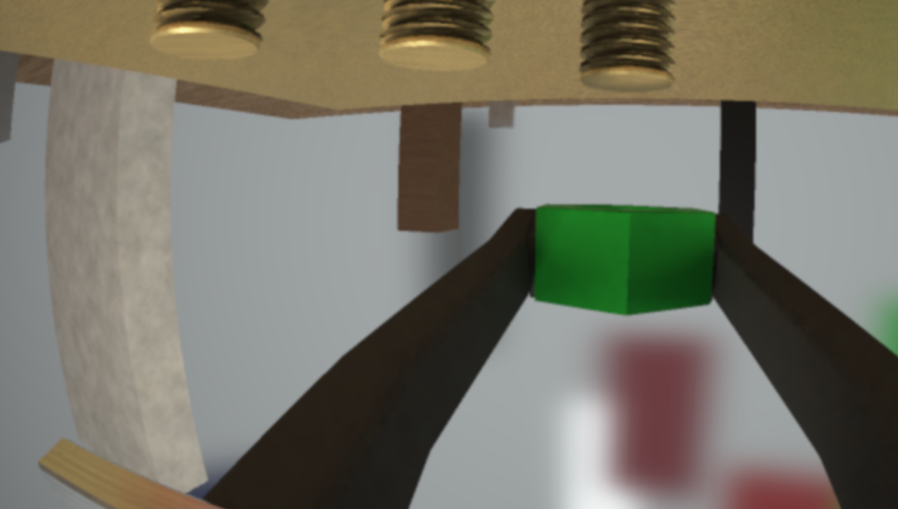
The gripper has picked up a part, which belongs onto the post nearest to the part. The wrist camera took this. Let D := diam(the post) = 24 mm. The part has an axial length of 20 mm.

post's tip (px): [626, 83]
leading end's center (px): [623, 207]
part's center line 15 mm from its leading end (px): [621, 271]
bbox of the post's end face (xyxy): [582, 74, 671, 92]
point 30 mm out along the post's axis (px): [623, 207]
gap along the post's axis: 30 mm
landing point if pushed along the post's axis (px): [627, 80]

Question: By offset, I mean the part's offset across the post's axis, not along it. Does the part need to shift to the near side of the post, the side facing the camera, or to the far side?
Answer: far

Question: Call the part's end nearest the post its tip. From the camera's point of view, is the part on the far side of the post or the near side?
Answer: The near side

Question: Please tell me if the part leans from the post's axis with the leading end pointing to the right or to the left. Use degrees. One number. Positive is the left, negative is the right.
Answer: -0.1
